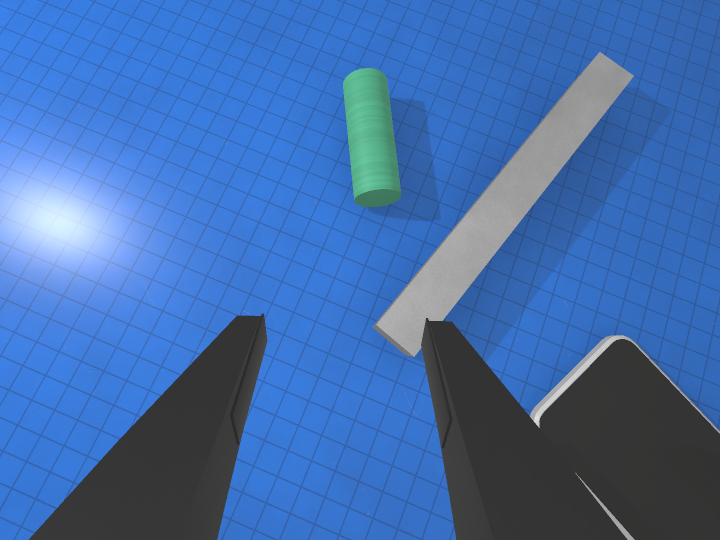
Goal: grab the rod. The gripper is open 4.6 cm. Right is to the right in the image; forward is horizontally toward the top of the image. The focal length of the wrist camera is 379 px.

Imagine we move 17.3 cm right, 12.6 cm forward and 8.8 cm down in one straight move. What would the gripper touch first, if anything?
The steel bar

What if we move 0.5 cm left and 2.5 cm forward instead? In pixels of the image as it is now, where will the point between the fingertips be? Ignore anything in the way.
(330, 247)

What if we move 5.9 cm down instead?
(345, 334)
